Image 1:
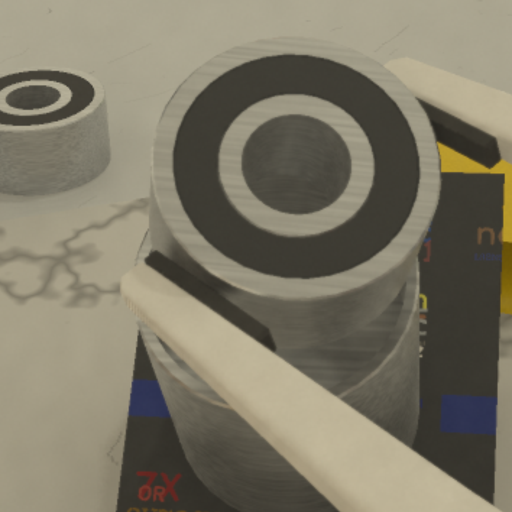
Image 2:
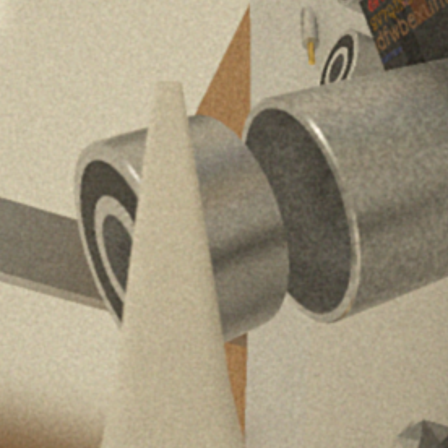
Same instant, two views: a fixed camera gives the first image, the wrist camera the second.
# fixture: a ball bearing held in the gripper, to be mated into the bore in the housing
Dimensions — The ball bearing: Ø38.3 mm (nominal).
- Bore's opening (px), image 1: (273, 278)
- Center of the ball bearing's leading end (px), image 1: (283, 221)
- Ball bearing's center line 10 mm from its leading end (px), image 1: (290, 191)
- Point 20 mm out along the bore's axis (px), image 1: (262, 216)
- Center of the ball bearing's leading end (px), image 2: (218, 222)
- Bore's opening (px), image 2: (291, 212)
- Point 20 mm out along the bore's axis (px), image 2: (191, 243)
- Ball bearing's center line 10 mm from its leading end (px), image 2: (168, 240)
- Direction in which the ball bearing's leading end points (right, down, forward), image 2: [0.86, -0.29, 0.41]
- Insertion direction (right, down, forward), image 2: [0.93, -0.26, 0.25]
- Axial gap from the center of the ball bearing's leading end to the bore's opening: 14.9 mm
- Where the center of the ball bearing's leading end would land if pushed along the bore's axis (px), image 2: (293, 200)
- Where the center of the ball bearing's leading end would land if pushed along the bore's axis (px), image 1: (290, 267)
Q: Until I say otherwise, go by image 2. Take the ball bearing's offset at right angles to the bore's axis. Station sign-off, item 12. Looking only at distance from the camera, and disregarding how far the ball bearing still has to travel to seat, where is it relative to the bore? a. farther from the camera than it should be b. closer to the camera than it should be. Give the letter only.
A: b
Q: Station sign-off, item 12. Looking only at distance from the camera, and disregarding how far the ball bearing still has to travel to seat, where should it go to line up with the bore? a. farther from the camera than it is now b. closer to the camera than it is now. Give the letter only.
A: a
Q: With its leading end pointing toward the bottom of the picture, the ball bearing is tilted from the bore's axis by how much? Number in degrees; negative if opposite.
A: -3
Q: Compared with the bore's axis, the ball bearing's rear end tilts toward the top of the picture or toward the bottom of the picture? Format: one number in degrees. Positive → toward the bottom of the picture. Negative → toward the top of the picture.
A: 3
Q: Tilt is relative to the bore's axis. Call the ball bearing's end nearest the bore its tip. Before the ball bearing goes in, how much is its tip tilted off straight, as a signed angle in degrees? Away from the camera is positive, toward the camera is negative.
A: +10°
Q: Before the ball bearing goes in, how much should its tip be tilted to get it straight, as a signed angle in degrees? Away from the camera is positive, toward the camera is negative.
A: -10°
